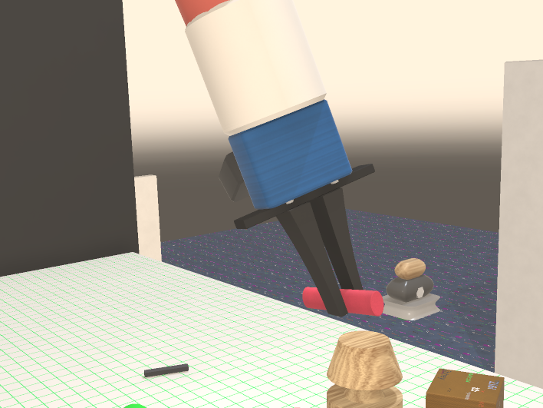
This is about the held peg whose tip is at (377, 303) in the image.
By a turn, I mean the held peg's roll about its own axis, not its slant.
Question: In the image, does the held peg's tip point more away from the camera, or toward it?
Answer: Toward

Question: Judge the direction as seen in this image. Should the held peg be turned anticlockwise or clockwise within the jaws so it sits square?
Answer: Anticlockwise

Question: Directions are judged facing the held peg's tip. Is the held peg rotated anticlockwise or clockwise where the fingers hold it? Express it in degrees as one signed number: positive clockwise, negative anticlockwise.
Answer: 16
